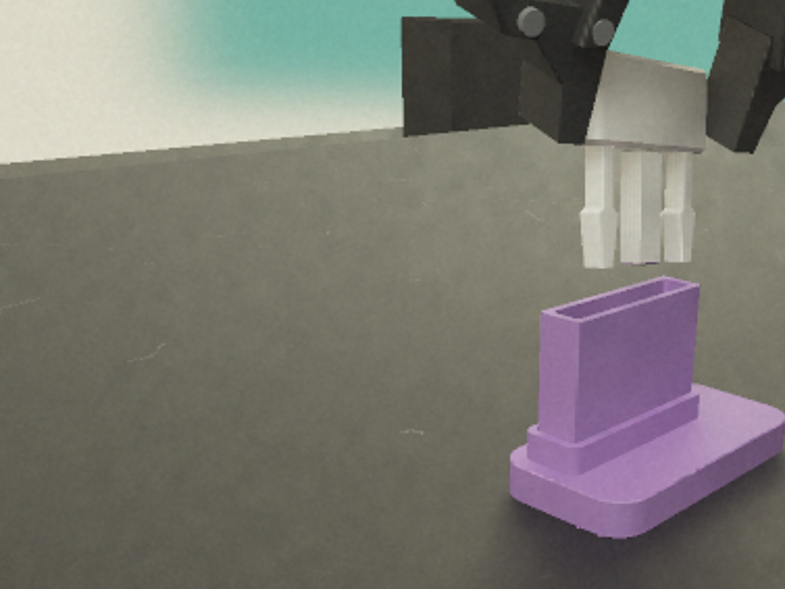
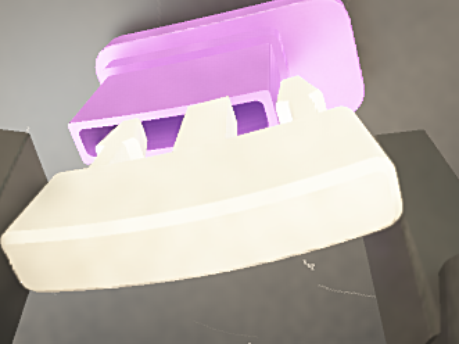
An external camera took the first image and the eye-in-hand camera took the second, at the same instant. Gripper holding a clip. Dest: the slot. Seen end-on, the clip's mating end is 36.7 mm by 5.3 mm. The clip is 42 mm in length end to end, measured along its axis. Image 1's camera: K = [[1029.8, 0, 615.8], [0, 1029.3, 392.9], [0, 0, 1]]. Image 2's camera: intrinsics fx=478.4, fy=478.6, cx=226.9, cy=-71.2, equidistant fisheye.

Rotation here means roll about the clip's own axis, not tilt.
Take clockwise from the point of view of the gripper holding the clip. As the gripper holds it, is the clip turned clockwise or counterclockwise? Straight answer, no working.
counterclockwise
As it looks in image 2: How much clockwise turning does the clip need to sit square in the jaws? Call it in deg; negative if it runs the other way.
+15.2
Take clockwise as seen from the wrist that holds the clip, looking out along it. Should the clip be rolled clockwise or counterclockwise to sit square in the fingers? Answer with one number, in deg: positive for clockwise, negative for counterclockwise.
+15.2
